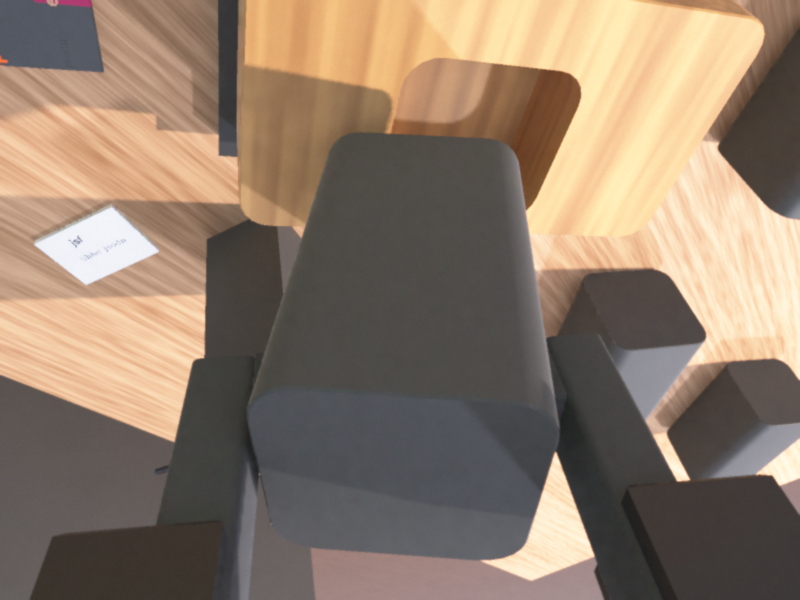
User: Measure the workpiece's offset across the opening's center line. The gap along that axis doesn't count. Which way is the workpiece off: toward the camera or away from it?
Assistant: Away from the camera, 2.8 mm.
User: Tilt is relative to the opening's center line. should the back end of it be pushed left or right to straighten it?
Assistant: right
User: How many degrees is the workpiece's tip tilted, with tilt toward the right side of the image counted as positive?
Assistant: 11°
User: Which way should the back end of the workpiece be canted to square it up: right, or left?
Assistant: It should be canted right.
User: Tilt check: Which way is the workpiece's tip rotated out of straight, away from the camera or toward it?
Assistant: The tip is rotated 12° away from the camera.
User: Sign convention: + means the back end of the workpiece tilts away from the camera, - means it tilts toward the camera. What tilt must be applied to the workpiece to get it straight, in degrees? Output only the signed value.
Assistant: +12
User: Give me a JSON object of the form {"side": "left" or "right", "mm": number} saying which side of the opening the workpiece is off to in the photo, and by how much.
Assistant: {"side": "left", "mm": 19.1}
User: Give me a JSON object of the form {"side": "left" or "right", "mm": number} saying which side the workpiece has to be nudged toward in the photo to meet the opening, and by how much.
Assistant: {"side": "right", "mm": 19.1}
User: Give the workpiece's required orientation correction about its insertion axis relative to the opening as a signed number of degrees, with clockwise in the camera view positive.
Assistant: 10°
